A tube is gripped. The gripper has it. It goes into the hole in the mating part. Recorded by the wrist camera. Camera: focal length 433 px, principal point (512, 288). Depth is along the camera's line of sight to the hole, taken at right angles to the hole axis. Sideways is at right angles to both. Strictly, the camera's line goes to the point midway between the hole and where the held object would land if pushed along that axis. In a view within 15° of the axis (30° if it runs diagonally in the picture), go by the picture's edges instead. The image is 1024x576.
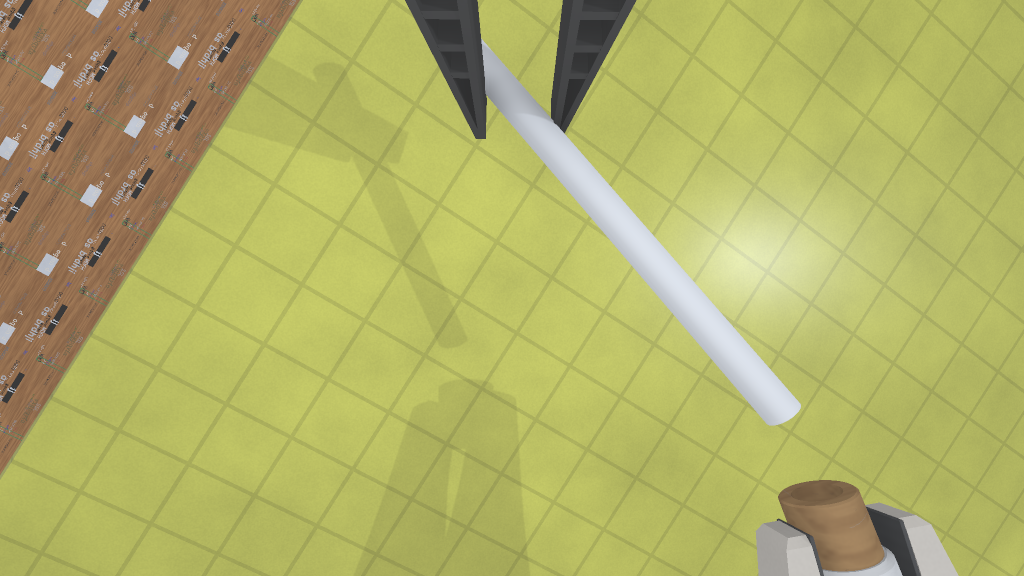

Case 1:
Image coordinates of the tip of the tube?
(783, 413)
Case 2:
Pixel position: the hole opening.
(816, 492)
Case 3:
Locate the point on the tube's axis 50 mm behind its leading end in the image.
(642, 251)
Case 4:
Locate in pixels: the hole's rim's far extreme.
(813, 484)
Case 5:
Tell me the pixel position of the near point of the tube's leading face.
(787, 420)
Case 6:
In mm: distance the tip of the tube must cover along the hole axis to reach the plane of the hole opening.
19.5 mm
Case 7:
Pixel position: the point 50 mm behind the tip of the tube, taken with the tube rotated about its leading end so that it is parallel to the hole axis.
(707, 219)
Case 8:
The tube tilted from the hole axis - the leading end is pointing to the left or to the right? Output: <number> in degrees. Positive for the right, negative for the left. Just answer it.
19
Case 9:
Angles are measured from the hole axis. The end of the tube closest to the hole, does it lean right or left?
It leans right.
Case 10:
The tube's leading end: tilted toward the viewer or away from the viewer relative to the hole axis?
Away
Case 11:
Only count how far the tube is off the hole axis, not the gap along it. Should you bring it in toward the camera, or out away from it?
Out away from it
